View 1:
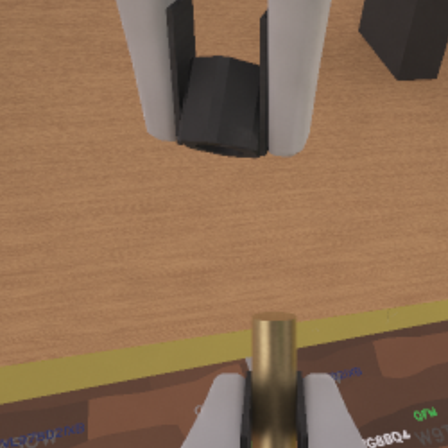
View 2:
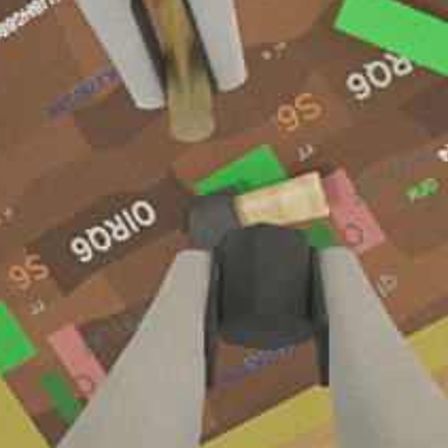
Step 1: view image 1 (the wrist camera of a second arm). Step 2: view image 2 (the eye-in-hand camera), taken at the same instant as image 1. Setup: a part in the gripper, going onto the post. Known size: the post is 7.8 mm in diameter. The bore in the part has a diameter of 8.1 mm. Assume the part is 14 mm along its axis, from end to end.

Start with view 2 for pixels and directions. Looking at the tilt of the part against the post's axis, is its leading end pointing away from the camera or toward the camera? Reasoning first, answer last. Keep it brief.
Leading end at [265, 244]
10 mm back along its center line: [265, 307]
If it were straight, that would be at [275, 302]
The difference has a component of 4.9 px away from the camera
At about 3.7 px/mm, that's 4.9 / 3.7 = 1.3 mm
Its tail end leans asin(1.3 / 10) = 7° that way, so its leading end points toward the camera
=> toward

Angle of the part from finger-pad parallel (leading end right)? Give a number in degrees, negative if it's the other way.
0

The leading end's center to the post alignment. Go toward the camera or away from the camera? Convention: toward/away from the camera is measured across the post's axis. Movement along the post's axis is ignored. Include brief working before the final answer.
View 2: leading end at [265, 244], post at [192, 126]
View 1: leading end at [219, 149], post at [274, 316]
Let g be the gap along the axis, d the offset away from view 2's camera, and s the offset to the right in view 2
s ≈ 8.9 mm
In view 2 it looks 18.8 mm out along the axis: 0.72 g + 0.69 d - 0.03 s = 18.8
In view 1 it looks 27.5 mm out along the axis: 0.98 g + 0.2 d + 0.03 s = 27.5
Solving: g = 28.1 mm, d = -1.7 mm
=> away

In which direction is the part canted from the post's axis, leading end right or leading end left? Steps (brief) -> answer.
Leading end at [265, 244]
10 mm back along its center line: [265, 307]
If it were straight, that would be at [275, 302]
The difference has a component of 9.9 px left
At about 7.02 px/mm, that's 9.9 / 7.02 = 1.4 mm
Its tail end leans asin(1.4 / 10) = 8° that way, so its leading end points right
=> right

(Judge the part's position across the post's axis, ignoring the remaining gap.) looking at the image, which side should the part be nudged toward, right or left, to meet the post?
left

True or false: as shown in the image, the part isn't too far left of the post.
True

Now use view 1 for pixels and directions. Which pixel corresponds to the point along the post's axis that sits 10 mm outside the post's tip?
[274, 258]

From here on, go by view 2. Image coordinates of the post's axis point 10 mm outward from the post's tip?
[197, 169]

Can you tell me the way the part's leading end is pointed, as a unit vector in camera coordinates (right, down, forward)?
[-0.02, -0.79, 0.61]

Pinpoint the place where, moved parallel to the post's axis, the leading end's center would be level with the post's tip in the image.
[241, 111]

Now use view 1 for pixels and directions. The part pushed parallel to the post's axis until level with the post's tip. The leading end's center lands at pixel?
[220, 317]
